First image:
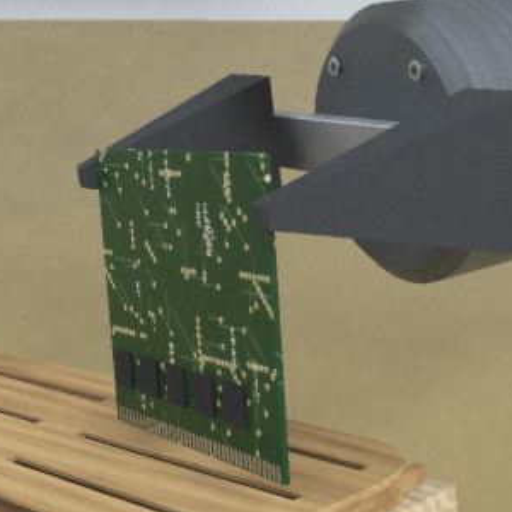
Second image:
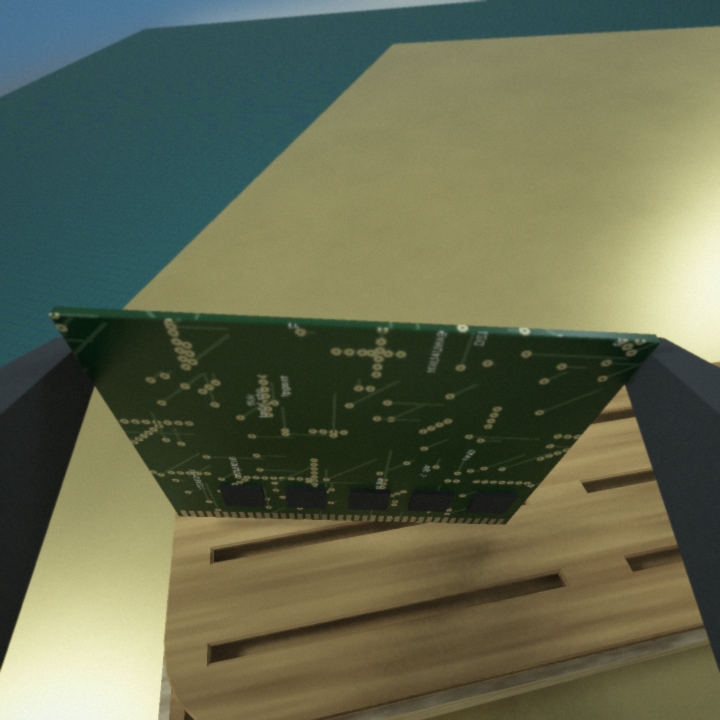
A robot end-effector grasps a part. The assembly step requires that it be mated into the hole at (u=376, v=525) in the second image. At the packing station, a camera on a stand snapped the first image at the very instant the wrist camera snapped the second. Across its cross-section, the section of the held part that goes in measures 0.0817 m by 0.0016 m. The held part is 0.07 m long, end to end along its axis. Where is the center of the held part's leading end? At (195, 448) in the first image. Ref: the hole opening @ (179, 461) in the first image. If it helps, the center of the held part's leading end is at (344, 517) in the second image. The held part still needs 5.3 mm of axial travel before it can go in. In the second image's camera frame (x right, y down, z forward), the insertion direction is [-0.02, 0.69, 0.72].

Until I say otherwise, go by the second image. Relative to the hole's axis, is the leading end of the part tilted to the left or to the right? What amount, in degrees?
3° left
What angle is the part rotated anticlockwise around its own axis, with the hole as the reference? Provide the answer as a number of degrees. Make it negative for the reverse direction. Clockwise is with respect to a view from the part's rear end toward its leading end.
-11
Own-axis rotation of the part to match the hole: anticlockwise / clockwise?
anticlockwise
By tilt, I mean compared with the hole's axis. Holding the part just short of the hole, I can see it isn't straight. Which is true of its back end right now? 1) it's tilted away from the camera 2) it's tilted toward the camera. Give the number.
2
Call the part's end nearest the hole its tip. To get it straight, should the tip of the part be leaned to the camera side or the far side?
Lean it 4° to the camera side.
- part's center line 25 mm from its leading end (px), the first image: (187, 344)
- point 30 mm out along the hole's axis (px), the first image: (165, 342)
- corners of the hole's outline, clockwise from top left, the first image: (75, 433), (85, 430), (303, 494), (292, 498)
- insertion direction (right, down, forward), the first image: [0.08, 0.96, 0.26]
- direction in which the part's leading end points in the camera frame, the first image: [0.05, 0.98, 0.18]
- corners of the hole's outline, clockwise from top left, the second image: (213, 548), (521, 492), (527, 503), (213, 562)
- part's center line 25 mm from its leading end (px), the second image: (349, 473)
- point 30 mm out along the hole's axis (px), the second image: (382, 464)
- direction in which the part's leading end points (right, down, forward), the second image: [-0.06, 0.64, 0.77]
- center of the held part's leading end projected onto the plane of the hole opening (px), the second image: (345, 526)
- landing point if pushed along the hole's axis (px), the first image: (197, 469)
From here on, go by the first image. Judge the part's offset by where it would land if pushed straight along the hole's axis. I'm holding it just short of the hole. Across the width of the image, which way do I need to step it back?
To the left.
